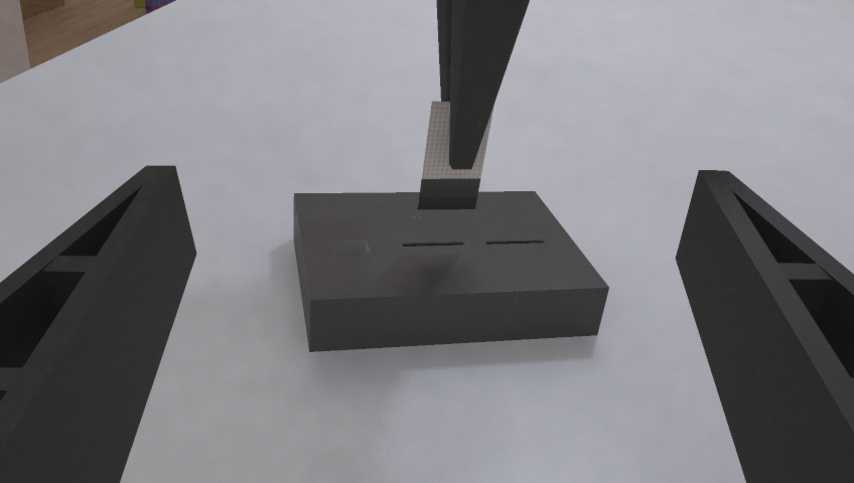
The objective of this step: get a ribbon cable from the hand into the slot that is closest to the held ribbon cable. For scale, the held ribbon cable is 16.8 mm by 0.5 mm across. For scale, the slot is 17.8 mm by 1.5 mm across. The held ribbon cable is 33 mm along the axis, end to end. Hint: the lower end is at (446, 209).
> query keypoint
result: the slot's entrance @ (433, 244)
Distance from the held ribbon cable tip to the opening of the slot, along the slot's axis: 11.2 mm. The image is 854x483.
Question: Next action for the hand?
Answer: Tilt the ribbon cable's top 5.2° away from the viewer, pivoting on its lower end. Move the ribbon cable 2.6 mm to the left and 0.8 mm toward the viewer. Then slide it straight in.
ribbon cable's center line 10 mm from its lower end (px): (451, 178)
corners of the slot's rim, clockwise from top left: (402, 243), (462, 241), (463, 244), (403, 246)
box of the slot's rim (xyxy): [402, 241, 463, 246]
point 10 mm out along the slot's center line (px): (437, 213)
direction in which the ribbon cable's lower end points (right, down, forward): [-0.12, 0.82, 0.56]
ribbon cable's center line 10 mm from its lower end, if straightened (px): (450, 176)
